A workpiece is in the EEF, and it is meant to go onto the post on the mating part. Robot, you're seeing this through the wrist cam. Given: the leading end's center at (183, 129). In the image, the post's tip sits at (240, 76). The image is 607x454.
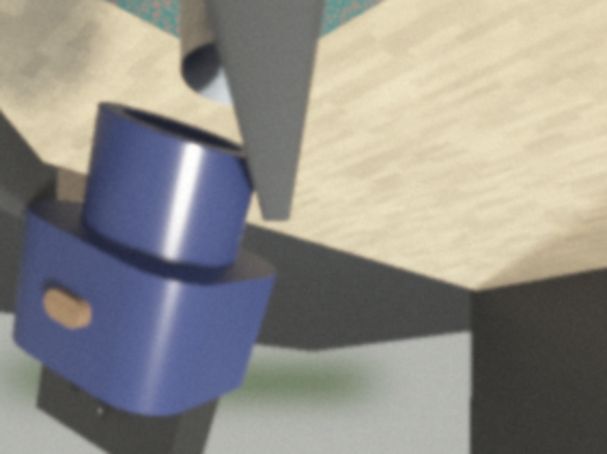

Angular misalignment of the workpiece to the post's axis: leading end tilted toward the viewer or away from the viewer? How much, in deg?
Toward, 30°
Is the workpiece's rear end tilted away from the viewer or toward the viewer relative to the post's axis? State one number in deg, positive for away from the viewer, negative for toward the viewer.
30
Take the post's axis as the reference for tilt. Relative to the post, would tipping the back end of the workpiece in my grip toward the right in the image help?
Yes
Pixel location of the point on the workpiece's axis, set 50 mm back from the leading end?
(137, 346)
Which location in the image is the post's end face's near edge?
(243, 39)
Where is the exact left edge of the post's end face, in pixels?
(179, 71)
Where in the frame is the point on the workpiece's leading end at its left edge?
(98, 101)
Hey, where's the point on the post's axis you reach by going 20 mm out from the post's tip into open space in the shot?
(240, 172)
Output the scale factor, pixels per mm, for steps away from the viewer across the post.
2.7
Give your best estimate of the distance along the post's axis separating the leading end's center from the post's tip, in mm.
11.4 mm
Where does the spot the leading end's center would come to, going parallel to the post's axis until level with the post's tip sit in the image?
(183, 75)
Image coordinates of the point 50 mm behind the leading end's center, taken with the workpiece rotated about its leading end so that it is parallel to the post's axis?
(183, 370)
